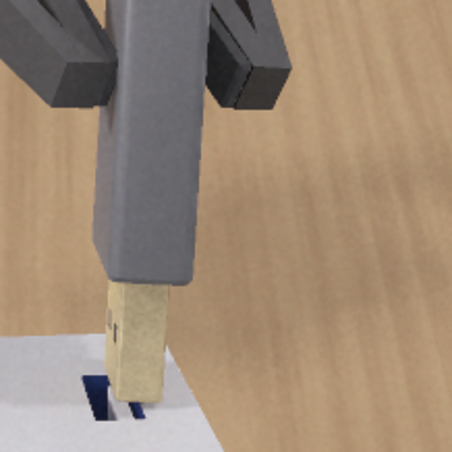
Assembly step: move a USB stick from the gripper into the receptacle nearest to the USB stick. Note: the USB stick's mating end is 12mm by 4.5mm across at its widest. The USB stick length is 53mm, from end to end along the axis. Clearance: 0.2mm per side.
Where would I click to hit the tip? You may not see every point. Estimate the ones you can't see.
[131, 384]

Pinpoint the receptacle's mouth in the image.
[112, 396]

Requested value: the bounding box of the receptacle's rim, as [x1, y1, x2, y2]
[80, 374, 146, 421]

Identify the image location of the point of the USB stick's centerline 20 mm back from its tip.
[143, 183]

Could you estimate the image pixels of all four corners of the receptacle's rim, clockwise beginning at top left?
[80, 375], [127, 374], [146, 419], [95, 421]

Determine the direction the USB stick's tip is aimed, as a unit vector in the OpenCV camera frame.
[-0.06, 1.00, 0.04]

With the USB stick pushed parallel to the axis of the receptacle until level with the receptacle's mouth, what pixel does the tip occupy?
[131, 389]

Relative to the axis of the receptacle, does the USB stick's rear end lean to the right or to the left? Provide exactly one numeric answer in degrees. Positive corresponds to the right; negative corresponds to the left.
4

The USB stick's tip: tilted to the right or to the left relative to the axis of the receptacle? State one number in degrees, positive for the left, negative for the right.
4

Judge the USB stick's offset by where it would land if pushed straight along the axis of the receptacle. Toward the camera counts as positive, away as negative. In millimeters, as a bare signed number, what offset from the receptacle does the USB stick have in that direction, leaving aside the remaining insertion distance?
-2.1

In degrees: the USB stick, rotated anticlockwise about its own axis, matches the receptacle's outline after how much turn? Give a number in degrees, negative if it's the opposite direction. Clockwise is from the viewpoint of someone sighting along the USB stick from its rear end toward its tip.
2

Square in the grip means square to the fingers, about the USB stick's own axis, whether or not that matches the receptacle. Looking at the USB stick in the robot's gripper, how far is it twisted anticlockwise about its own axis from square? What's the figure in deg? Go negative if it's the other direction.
-23

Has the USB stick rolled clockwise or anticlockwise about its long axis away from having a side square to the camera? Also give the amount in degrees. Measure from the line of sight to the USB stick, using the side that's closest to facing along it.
8° anticlockwise

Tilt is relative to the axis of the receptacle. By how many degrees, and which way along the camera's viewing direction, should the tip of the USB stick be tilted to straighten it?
3° away from the camera

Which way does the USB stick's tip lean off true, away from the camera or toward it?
Toward

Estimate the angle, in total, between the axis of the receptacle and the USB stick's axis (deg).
5
